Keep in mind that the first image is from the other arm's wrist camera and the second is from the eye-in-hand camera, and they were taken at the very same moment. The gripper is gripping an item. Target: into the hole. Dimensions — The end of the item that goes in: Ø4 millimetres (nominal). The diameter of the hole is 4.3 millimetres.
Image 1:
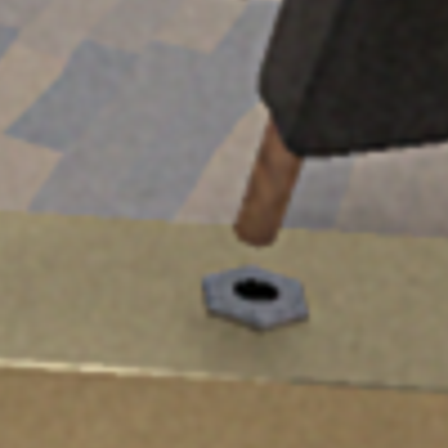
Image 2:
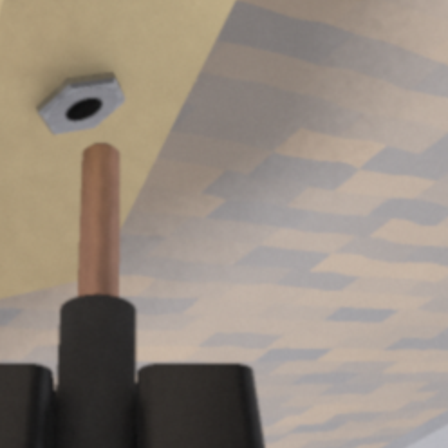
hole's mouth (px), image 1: (256, 291)
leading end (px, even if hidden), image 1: (254, 234)
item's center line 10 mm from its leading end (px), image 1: (279, 158)
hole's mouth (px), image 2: (83, 109)
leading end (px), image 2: (101, 149)
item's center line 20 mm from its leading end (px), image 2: (97, 331)
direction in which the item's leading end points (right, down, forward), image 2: [0.00, -0.77, 0.64]
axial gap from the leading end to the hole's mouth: 0.61 cm
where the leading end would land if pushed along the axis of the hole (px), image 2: (81, 103)
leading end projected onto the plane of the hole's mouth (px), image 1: (244, 293)

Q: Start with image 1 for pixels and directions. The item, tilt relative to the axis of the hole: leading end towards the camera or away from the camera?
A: away

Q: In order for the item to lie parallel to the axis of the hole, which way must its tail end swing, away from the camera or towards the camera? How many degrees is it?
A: away, 20°

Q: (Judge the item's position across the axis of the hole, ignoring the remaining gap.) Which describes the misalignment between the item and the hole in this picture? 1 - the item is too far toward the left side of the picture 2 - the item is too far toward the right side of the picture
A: 1

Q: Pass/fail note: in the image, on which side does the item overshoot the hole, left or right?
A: Left

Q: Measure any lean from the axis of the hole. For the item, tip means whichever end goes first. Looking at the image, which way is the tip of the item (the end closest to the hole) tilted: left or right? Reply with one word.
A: left

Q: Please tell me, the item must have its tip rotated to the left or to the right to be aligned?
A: To the right.

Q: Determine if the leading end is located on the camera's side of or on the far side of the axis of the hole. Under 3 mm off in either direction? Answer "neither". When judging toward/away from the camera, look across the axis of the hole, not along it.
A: neither
